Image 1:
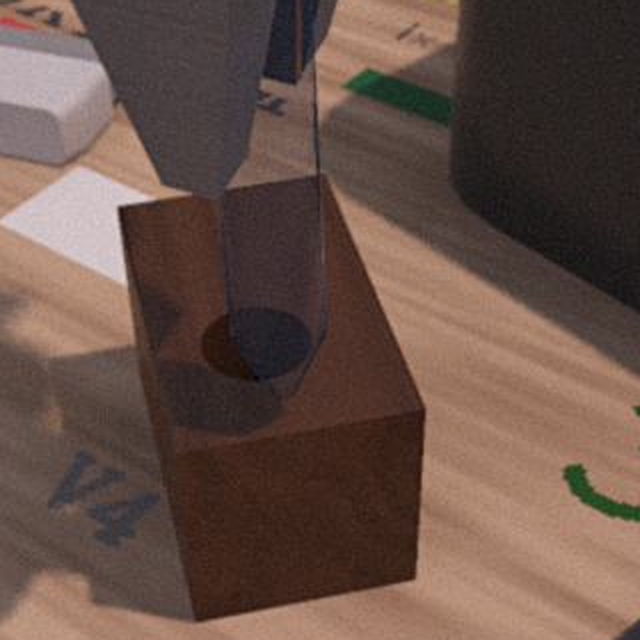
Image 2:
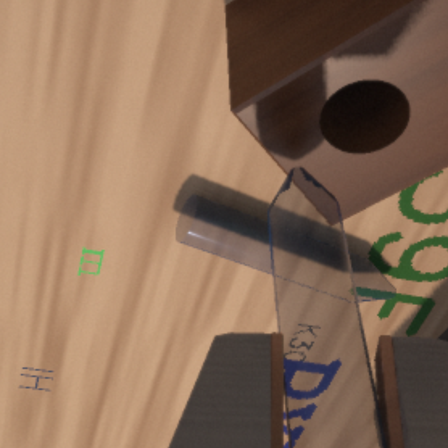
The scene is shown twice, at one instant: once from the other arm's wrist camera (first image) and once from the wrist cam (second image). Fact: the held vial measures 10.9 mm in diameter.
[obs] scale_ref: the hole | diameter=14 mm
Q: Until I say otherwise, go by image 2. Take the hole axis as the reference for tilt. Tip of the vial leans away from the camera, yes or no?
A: Yes
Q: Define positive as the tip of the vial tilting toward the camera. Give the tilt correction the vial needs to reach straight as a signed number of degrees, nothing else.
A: 2
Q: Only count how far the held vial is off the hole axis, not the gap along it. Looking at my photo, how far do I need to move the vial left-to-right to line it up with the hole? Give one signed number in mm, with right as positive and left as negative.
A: +12 mm
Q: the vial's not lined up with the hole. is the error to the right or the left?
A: to the left
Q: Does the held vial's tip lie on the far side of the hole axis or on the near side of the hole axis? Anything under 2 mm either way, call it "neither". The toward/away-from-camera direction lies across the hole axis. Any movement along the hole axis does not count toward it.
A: Far side
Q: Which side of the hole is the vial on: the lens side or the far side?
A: the far side
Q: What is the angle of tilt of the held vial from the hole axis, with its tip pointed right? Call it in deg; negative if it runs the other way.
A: 0
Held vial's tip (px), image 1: [284, 392]
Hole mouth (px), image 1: [256, 342]
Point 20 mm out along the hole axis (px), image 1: [248, 211]
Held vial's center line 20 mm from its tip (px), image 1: [273, 255]
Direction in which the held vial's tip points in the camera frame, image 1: [0.06, 0.71, 0.70]
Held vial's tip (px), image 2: [297, 173]
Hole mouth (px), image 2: [364, 118]
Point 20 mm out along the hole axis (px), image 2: [386, 204]
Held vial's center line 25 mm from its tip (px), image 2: [314, 287]
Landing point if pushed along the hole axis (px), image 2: [296, 160]
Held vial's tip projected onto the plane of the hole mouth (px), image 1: [284, 411]
